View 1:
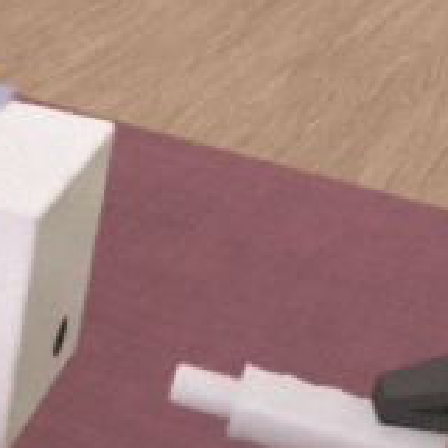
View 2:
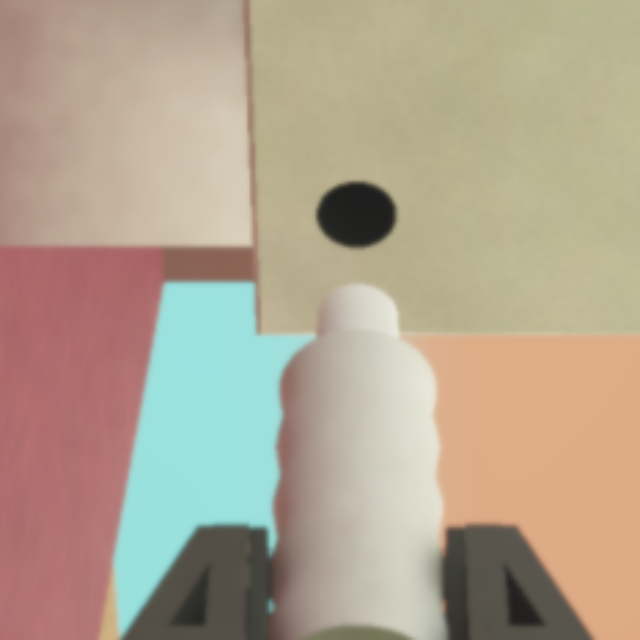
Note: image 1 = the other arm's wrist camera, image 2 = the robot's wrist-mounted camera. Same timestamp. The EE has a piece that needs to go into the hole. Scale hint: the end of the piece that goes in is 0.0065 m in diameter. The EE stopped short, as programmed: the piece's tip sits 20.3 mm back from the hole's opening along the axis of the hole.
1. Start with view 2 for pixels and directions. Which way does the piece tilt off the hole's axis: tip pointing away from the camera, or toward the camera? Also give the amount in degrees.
0°
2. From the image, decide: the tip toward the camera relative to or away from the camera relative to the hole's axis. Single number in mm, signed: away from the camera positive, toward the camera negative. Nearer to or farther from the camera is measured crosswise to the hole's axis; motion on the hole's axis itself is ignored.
-3.9
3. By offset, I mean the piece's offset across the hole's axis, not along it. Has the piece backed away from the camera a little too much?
No
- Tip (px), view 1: (175,382)
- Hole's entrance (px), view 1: (60,337)
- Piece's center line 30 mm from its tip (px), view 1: (372,440)
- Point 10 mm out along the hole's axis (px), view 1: (118,354)
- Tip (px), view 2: (357,314)
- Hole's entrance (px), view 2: (356,215)
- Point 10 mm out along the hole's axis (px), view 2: (356,279)
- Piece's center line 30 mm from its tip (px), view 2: (357,579)
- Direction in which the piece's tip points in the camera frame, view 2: [0.00, -0.56, 0.83]
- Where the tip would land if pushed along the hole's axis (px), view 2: (357,179)
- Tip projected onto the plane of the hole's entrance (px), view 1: (53,347)
